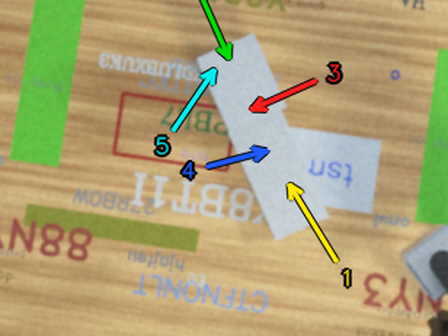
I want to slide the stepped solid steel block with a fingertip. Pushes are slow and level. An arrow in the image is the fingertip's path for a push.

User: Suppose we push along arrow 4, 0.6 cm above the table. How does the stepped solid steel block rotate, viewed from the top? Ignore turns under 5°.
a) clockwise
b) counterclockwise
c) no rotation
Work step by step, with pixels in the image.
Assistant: The push goes from [207, 166] to [265, 151].
In the image, it goes mostly right.
The center of mass is at [250, 109].
The push's line passes below the center of mass.
Pushing right, below the center of mass, turns it counterclockwise.
Answer: b
